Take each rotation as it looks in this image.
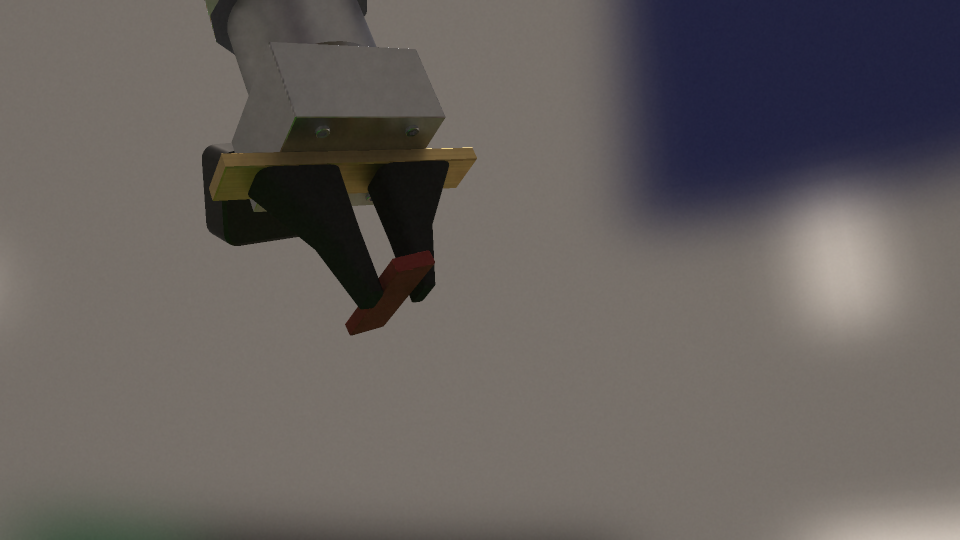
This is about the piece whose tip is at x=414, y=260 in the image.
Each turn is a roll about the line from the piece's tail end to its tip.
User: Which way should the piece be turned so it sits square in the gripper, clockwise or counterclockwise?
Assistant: clockwise
